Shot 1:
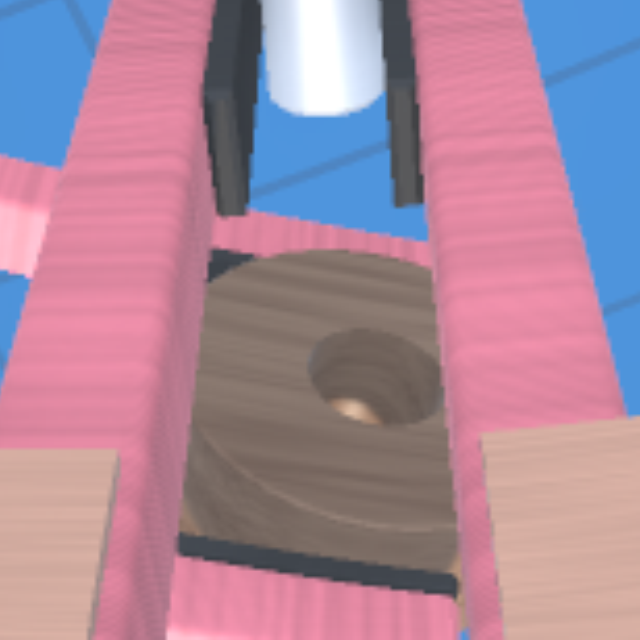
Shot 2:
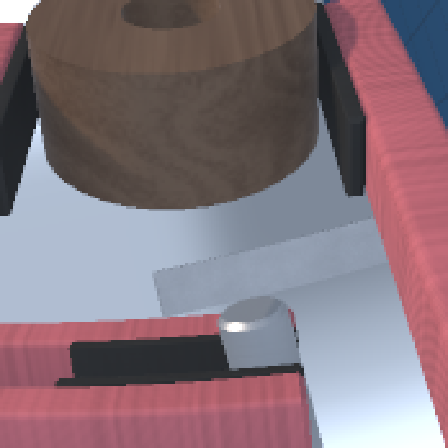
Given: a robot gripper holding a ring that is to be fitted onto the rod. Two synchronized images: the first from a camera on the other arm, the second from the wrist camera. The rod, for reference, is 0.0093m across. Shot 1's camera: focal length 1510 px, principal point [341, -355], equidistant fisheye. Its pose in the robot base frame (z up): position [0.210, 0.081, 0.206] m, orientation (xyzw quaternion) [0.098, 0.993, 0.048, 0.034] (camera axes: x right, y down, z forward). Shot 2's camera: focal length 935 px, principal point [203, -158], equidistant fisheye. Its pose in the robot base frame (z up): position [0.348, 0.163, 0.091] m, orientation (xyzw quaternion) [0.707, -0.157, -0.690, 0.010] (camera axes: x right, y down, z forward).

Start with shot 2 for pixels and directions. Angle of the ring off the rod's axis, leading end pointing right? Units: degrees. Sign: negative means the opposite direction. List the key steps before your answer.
Leading end at [181, 133]
10 mm back along its center line: [175, 63]
If it were straight, that would be at [162, 58]
The difference has a component of 11.6 px right
At about 8.05 px/mm, that's 11.6 / 8.05 = 1.4 mm
Its tail end leans asin(1.4 / 10) = 8° that way, so its leading end points left
Answer: -8
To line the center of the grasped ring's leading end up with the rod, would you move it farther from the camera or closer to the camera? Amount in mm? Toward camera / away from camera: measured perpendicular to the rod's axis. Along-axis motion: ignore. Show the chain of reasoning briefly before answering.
Shot 2: leading end at [181, 133], rod at [251, 309]
Shot 1: leading end at [377, 376], rod at [327, 97]
Let g be the gap along the axis, d the offset away from shot 2's camera, and s the offset to the right in shot 2
s ≈ -2.9 mm
In shot 2 it looks 24.0 mm out along the axis: 0.91 g + 0.41 d + 0.01 s = 24.0
In shot 1 it looks 2.2 mm across the axis (right is positive): 0.99 d + 0.13 s = 2.2
Solving: g = 25.2 mm, d = 2.6 mm
Answer: closer, 2.6 mm
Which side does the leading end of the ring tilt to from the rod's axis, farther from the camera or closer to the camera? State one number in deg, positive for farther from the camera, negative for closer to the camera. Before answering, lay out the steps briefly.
If it were straight, the ring would be seen about 77° from end-on
It's seen about 60° from end-on
Its tail end leans 77 - 60 = 17° closer to the camera, so its leading end points farther from the camera
Answer: 17
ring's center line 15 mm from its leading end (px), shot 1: [338, 489]
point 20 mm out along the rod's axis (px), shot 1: [345, 309]
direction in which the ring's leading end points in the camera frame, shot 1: [0.22, -0.94, -0.26]
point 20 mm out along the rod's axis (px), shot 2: [214, 170]
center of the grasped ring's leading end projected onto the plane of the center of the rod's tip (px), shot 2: [227, 307]
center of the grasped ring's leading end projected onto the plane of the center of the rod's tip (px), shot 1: [357, 110]
